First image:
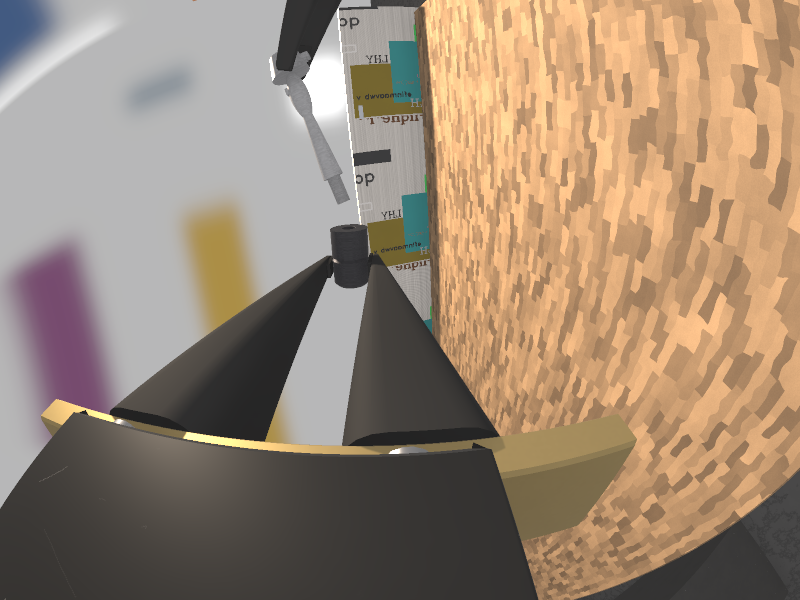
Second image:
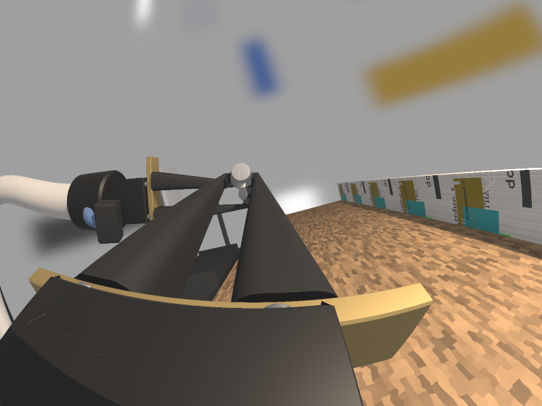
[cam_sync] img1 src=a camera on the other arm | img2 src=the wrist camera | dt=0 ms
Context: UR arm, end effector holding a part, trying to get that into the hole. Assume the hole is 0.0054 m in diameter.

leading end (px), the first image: (343, 202)
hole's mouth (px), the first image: (348, 227)
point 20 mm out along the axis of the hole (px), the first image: (346, 178)
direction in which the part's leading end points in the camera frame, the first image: [0.36, 0.86, 0.37]
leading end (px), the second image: (243, 197)
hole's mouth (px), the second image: (249, 196)
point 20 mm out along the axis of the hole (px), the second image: (248, 199)
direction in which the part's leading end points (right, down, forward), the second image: [-0.10, 0.22, 0.97]
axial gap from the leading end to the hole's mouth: 11.3 mm
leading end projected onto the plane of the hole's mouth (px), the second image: (244, 196)
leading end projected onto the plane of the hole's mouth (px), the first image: (345, 230)

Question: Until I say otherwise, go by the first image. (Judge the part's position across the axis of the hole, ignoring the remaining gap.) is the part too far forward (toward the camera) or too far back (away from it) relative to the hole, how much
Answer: too far forward, 5.3 mm

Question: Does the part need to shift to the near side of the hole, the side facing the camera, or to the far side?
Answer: far

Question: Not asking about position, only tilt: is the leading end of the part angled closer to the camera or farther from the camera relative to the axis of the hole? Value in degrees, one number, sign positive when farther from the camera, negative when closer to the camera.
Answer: -6

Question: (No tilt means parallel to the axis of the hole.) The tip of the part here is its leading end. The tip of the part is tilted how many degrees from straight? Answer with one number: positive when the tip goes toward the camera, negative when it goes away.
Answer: +6°

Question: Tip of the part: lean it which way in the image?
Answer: Left

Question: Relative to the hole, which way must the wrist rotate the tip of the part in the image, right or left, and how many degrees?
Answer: Left, 20 degrees

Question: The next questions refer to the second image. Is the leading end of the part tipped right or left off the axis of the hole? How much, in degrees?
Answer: 3° left

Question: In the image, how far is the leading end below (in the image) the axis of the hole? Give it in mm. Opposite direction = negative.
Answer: -0.5
